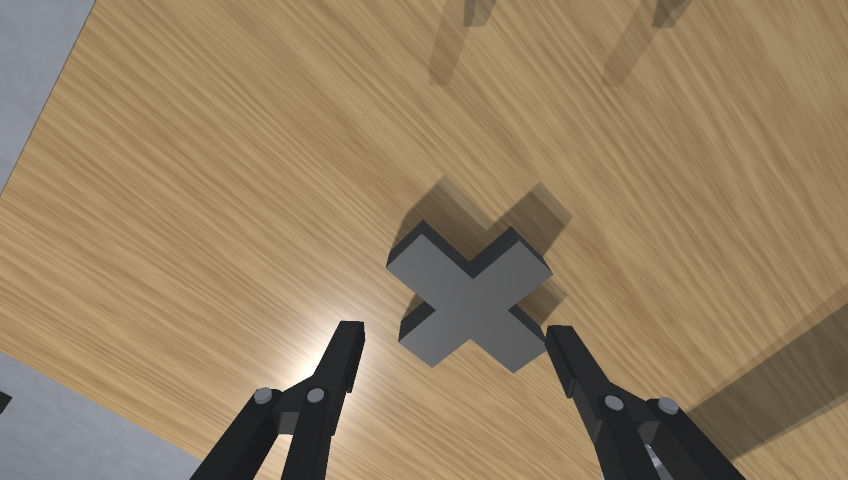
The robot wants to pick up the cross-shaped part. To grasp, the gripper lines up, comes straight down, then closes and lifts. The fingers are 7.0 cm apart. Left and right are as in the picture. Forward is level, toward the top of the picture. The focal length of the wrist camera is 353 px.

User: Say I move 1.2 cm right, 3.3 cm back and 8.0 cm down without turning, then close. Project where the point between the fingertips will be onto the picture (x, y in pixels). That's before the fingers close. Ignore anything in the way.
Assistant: (464, 293)

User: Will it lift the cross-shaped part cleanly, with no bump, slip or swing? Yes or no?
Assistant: Yes
